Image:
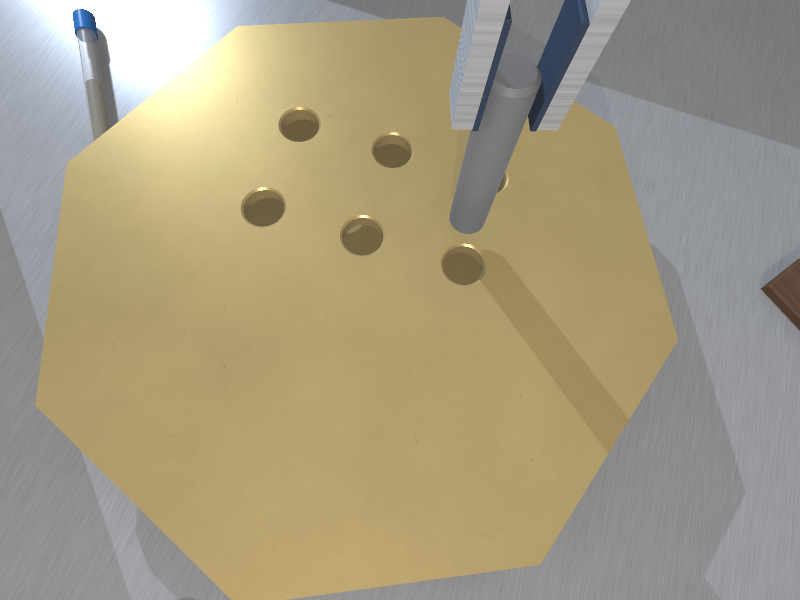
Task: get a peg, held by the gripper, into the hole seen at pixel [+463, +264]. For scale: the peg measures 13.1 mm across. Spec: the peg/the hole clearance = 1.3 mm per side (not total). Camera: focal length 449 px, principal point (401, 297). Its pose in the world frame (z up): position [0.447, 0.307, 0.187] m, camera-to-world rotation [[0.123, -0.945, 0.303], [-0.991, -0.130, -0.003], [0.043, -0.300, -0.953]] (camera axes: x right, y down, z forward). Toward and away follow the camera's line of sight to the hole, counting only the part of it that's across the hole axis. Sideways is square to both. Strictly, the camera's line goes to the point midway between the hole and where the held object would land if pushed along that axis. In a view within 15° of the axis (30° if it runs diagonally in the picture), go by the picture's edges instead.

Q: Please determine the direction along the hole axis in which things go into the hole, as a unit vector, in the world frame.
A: [0.00, 0.00, -1.00]

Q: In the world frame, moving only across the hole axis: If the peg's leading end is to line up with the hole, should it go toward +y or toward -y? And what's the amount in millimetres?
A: 2 mm -y

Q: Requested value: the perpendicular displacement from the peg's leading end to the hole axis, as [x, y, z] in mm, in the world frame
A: [-14.4, -1.6, 0.0]

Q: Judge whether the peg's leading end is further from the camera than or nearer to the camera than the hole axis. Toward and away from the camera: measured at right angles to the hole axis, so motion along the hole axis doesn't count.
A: Further

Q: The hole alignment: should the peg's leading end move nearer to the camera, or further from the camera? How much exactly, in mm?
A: 13 mm nearer

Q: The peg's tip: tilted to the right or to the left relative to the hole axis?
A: Right

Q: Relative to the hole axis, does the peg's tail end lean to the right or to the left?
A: Left

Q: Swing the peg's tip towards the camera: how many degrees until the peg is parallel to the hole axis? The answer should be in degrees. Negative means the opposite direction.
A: -2

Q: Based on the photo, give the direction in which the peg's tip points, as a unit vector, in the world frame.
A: [-0.04, -0.02, -1.00]

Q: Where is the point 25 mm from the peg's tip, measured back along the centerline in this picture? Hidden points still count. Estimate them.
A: (479, 180)

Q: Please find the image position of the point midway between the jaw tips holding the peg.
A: (501, 113)

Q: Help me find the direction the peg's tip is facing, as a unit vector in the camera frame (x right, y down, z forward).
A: [-0.03, 0.34, 0.94]

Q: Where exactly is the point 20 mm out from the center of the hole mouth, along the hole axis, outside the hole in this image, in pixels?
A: (474, 242)

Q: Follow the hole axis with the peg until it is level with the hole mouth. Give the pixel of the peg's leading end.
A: (462, 229)

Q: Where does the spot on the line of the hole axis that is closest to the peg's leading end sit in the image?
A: (467, 256)
